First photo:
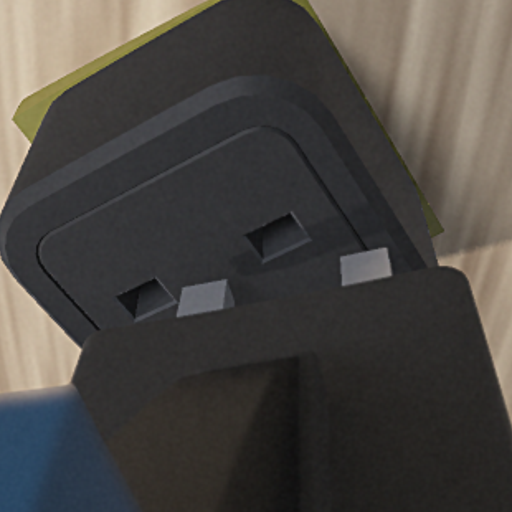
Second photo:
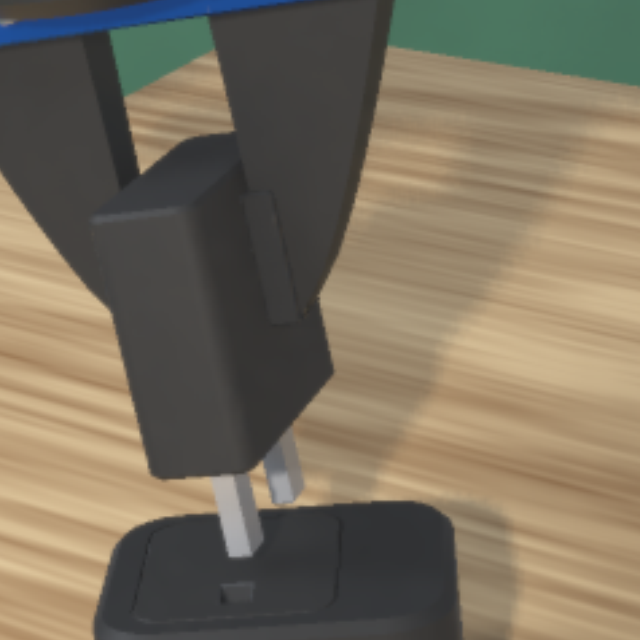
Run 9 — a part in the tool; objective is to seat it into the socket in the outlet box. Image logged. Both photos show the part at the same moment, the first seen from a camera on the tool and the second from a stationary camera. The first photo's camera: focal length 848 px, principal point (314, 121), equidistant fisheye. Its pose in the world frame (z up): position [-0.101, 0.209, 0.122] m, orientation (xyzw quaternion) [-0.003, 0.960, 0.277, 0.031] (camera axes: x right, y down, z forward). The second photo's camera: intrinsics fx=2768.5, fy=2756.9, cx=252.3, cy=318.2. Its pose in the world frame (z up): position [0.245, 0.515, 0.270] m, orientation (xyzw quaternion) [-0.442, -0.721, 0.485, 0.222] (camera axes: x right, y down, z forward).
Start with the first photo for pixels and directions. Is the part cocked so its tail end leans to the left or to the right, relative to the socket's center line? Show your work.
Leading end at (286, 278)
10 mm back along its center line: (285, 321)
If it were straight, that would be at (289, 327)
The difference has a component of 4.1 px to the left
At about 7.94 px/mm, that's 4.1 / 7.94 = 0.5 mm
Its tail end leans asin(0.5 / 10) = 3° that way, so its leading end points to the right
So: Left

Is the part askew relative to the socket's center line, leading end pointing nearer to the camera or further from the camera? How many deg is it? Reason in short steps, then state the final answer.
If it were straight, the part would be seen about 39° from end-on
It's seen about 33° from end-on
Its tail end leans 39 - 33 = 6° nearer to the camera, so its leading end points further from the camera
So: 6° further

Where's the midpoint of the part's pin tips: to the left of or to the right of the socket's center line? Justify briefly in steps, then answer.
Leading end at (286, 278), socket at (208, 270)
Gap along the axis ≈ 3.1 mm
Pushed straight in, it lands at (286, 264)
Its miss has a component of 77.5 px to the right
Scale that way ≈ 7.2 px/mm
Offset = 77.5 / 7.2 = 10.8 mm
So: Right

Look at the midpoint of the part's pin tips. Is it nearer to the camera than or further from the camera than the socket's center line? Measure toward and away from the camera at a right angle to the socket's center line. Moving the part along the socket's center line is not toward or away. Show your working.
The first photo: leading end at (286, 278), socket at (208, 270)
The second photo: leading end at (268, 524), socket at (239, 565)
Let g be the gap along the axis, d the offset away from the first photo's camera, and s the offset to the right in the first photo
s ≈ 10.8 mm
In the first photo it looks 0.3 mm out along the axis: 0.62 g + 0.78 d - 0.06 s = 0.3
In the second photo it looks 6.5 mm out along the axis: 0.92 g - 0.24 d + 0.31 s = 6.5
Solving: g = 3.1 mm, d = -1.2 mm
So: Nearer

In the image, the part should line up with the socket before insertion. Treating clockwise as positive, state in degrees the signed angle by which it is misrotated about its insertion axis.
+16°

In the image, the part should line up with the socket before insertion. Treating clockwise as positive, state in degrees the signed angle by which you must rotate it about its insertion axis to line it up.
-16°

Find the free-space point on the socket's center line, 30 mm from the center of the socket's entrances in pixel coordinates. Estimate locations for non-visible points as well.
(197, 434)

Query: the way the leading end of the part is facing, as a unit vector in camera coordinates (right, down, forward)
[-0.01, -0.38, 0.92]

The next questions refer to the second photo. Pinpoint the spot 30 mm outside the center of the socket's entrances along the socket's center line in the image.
(221, 396)

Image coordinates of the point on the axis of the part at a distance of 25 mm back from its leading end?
(237, 386)

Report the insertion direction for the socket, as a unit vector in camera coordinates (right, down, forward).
[0.10, 0.95, 0.31]

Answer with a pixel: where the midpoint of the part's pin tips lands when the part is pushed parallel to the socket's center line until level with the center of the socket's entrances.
(270, 540)

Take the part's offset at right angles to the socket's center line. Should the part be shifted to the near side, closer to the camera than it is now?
Yes

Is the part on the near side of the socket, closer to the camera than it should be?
No
